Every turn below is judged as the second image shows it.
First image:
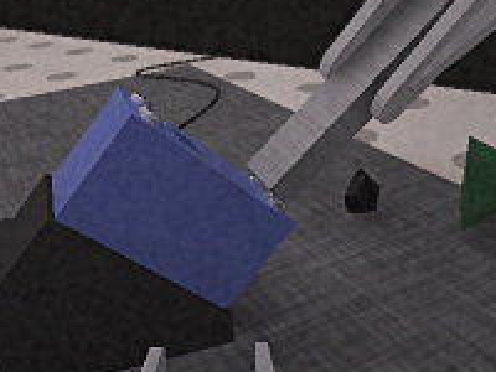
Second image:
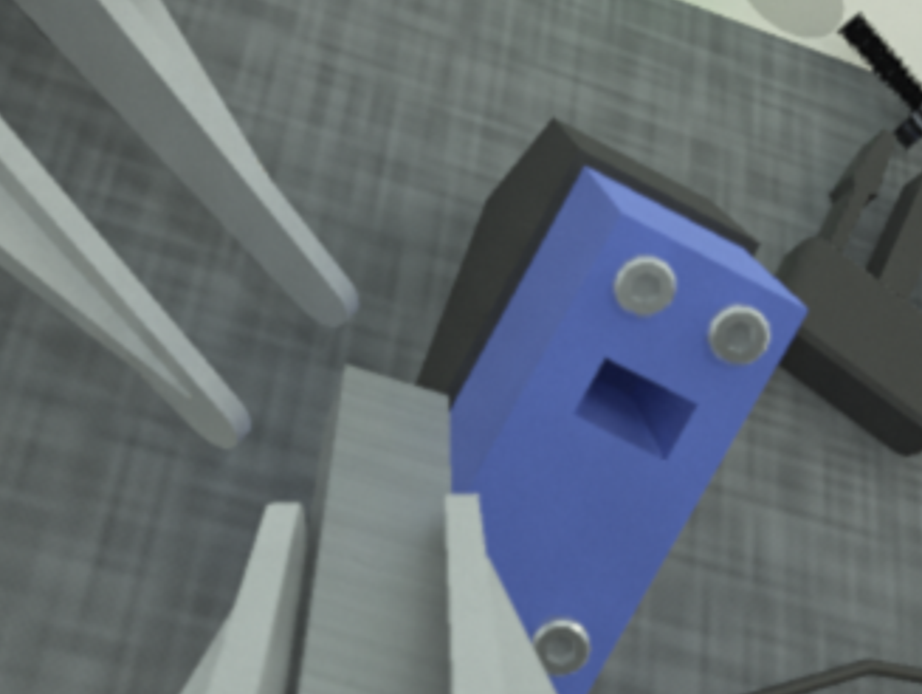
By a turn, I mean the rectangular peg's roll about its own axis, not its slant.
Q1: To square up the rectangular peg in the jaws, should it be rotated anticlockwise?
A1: yes

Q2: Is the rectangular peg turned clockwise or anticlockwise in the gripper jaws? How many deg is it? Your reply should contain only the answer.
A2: clockwise, 21 deg
